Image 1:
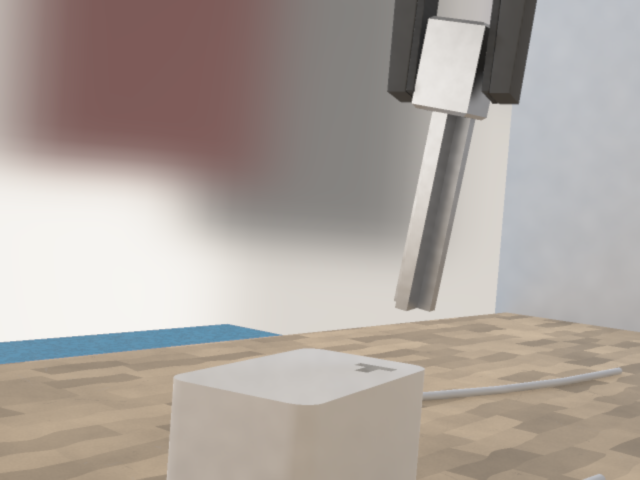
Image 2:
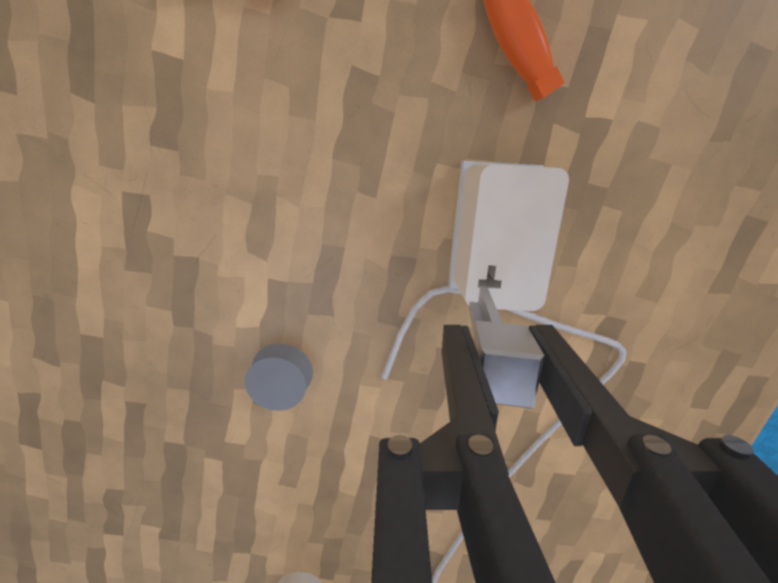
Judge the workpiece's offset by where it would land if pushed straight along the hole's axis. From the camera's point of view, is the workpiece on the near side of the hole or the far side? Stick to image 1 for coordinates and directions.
The far side.

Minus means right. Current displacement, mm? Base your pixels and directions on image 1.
-9.5 mm

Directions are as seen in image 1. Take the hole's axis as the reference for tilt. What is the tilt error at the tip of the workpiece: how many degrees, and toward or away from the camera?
6.6° away from the camera

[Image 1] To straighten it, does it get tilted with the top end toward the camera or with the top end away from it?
Top away

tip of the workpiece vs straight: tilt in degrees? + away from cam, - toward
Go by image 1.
+6.6°

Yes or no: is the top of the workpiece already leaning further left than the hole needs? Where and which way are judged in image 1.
no

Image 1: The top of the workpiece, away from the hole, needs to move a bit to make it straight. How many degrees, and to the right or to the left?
6.9° to the left

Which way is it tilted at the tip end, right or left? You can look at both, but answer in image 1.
left
